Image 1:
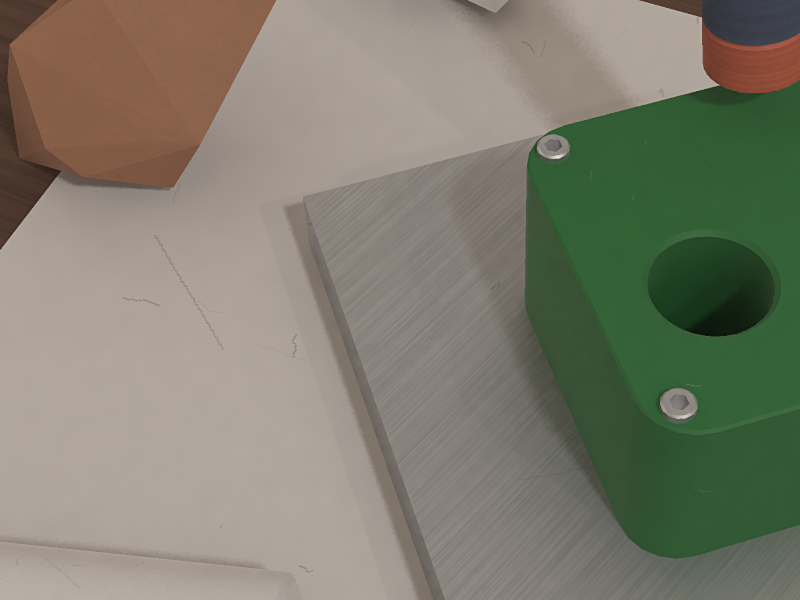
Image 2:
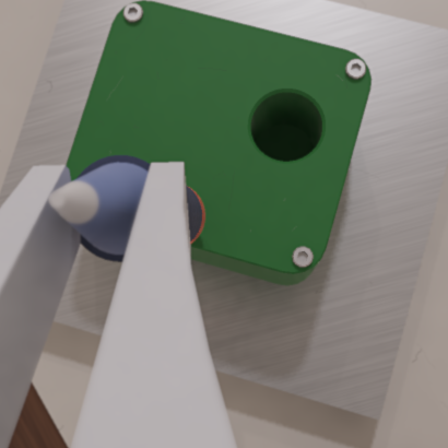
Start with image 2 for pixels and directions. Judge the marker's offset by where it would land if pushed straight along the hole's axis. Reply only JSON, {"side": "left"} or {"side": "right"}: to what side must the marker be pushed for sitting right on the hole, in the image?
{"side": "right"}
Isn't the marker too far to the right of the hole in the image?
No
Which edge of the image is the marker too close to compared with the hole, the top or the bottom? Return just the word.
bottom
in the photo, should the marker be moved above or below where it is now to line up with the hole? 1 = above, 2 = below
1
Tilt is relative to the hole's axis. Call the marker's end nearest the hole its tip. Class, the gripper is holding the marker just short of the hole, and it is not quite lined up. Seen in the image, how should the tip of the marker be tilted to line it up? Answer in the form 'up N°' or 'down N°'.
down 9°
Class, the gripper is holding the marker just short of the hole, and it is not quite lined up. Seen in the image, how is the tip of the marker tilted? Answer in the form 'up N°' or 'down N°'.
up 9°
